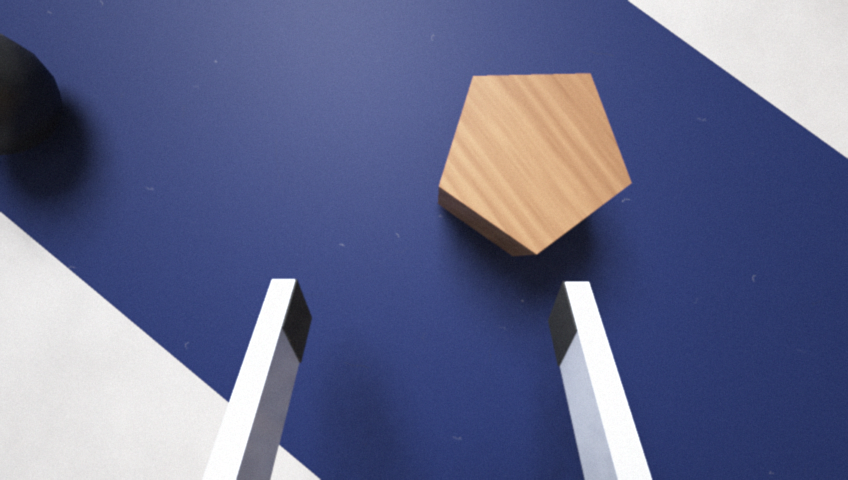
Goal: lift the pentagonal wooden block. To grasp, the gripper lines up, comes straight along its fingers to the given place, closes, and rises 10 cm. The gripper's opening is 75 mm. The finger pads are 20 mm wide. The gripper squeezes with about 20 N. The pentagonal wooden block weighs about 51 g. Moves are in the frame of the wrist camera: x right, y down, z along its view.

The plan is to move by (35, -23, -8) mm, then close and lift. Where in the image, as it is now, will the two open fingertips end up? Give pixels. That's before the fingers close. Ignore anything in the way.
(419, 223) and (687, 224)

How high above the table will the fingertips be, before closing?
47 mm

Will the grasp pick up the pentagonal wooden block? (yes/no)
no

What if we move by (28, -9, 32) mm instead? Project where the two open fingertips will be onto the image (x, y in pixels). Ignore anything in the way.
(404, 263) and (602, 265)

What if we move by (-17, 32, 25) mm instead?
(278, 377) and (484, 380)

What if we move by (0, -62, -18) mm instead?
(285, 68) and (577, 67)

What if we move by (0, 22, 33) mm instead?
(330, 345) and (527, 348)

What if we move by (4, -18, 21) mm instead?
(333, 238) and (546, 240)

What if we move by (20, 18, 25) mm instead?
(380, 338) and (588, 341)

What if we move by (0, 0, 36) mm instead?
(331, 286) and (525, 287)
